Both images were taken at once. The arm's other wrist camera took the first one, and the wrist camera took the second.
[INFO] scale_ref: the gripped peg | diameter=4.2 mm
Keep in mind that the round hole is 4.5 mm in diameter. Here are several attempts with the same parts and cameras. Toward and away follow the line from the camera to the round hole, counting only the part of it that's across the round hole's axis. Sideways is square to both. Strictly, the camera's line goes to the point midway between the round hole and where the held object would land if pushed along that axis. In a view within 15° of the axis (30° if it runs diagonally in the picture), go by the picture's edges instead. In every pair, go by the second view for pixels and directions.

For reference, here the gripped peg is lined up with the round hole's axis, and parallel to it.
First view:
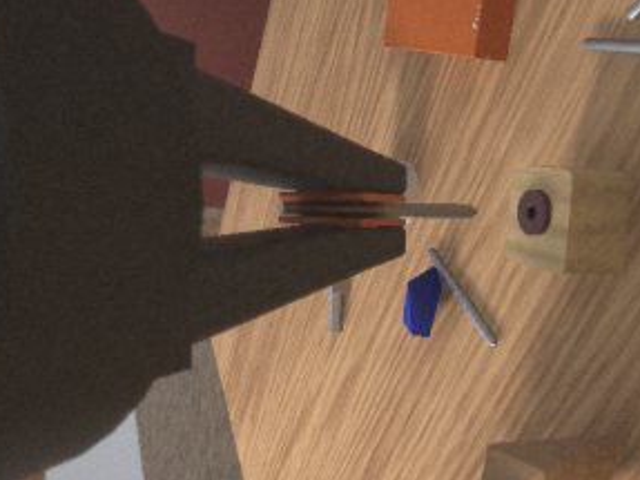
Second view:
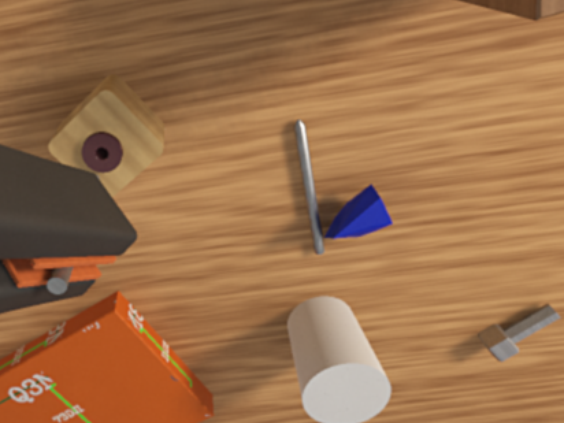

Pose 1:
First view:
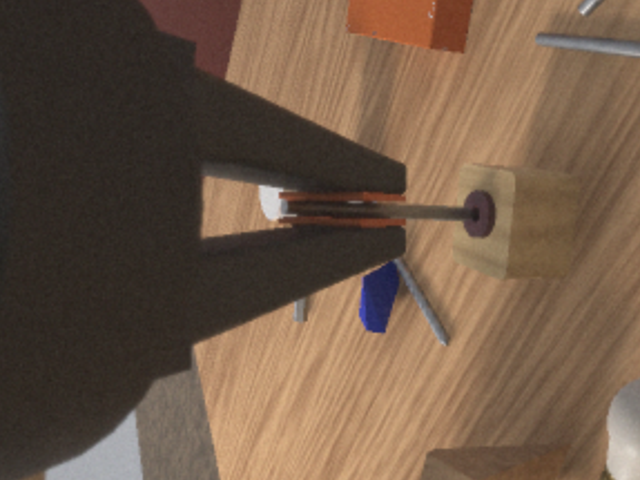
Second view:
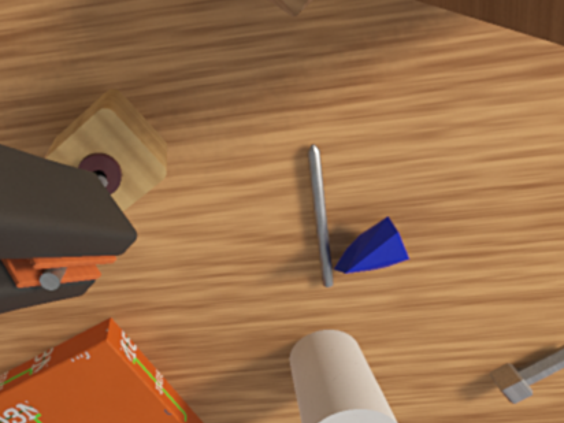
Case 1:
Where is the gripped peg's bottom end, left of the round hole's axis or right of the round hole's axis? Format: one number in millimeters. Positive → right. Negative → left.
1.1

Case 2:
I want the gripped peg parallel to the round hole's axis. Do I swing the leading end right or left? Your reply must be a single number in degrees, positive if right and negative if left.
-4

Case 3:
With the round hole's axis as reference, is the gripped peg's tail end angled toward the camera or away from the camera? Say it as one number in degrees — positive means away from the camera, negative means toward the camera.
0

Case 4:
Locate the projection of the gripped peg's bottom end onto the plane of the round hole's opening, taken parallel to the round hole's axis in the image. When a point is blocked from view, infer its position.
(101, 178)
